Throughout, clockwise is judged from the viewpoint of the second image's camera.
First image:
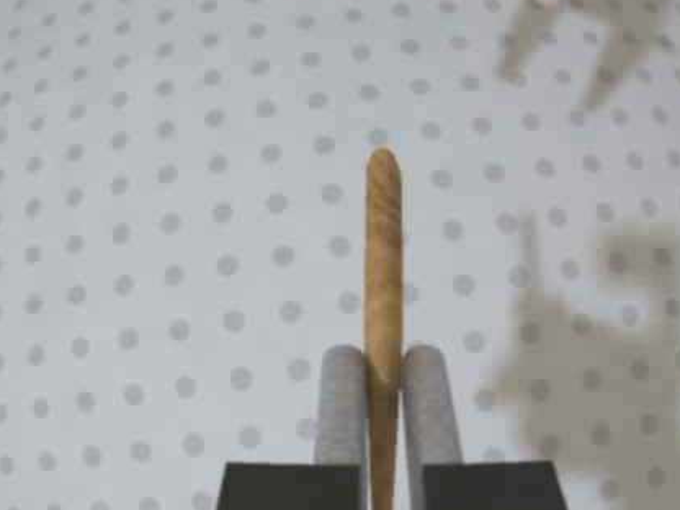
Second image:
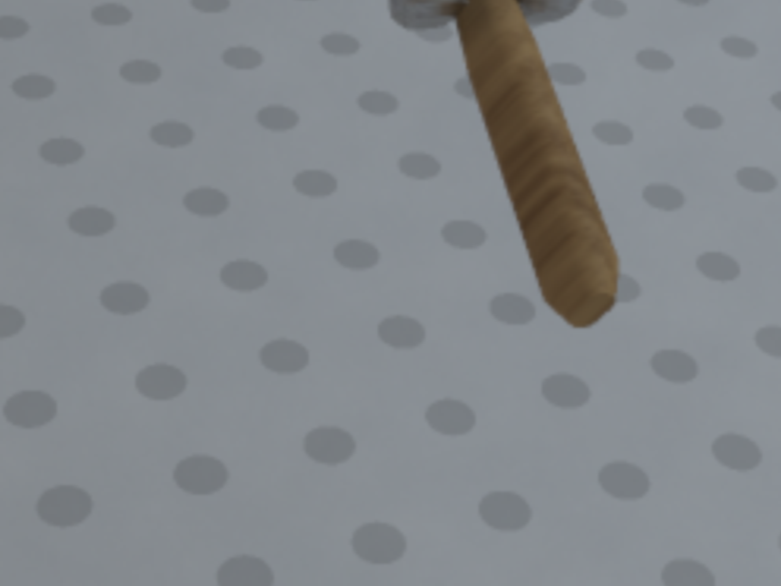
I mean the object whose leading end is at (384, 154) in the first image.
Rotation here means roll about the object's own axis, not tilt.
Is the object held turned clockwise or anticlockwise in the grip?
Clockwise

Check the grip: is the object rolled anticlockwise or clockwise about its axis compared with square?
Clockwise
